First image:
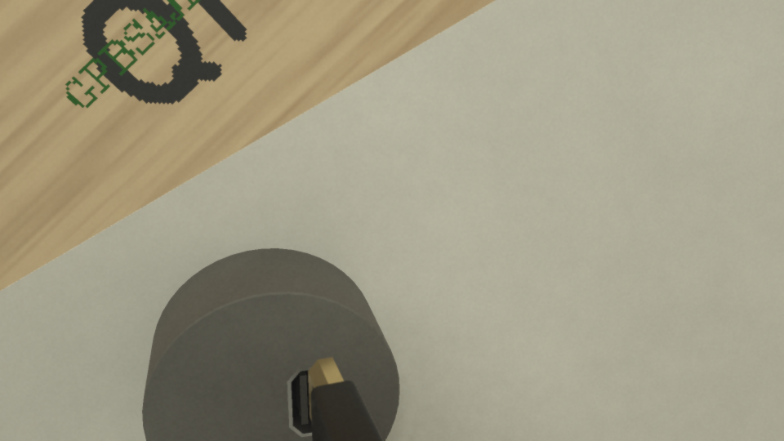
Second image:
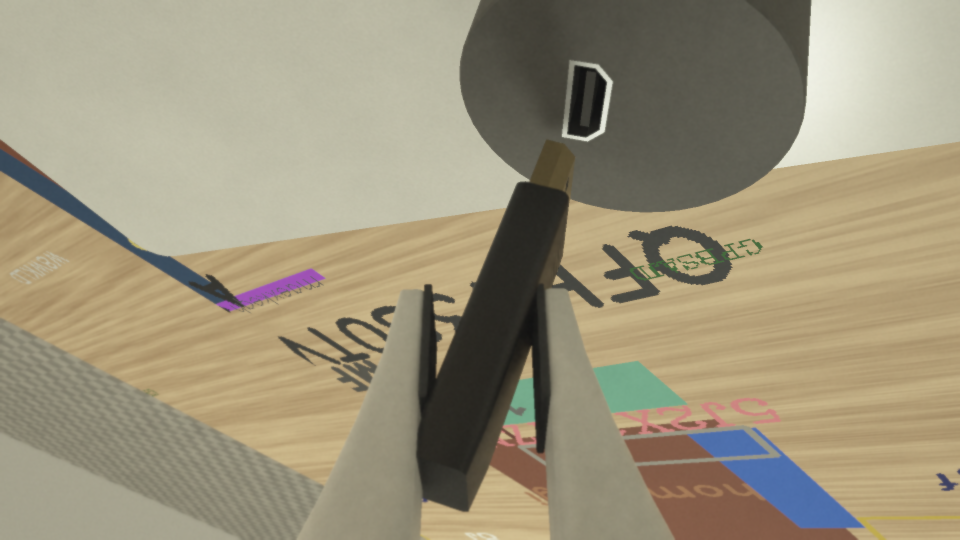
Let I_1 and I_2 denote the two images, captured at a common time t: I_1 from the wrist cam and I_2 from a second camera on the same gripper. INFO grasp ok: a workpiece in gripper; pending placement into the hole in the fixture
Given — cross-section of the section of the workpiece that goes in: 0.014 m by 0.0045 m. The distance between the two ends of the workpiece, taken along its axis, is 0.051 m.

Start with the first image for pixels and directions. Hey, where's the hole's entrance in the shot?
[304, 402]

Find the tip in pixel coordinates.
[320, 391]

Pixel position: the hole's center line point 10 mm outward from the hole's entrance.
[311, 434]

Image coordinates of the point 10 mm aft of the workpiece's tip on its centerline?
[334, 424]

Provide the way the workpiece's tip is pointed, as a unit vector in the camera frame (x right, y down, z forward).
[-0.33, -0.34, 0.88]

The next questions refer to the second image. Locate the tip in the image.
[558, 174]

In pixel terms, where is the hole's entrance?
[586, 103]

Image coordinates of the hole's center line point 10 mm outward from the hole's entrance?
[574, 154]

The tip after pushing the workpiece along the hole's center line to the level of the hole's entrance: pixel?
[568, 135]

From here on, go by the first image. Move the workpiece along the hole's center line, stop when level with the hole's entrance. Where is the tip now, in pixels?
[314, 368]

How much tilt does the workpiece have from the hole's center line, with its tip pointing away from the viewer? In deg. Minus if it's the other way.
-2.4

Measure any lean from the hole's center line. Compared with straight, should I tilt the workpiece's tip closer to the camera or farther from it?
Farther from the camera.

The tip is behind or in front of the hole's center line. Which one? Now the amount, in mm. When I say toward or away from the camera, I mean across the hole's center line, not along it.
in front, 6.9 mm

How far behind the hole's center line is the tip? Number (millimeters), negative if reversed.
-6.9

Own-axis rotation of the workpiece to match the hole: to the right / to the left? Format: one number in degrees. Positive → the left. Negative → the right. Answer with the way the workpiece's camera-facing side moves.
-0.3

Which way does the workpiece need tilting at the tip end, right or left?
Right

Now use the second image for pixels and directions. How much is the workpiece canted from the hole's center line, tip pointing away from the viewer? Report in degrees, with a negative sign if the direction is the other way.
1.1
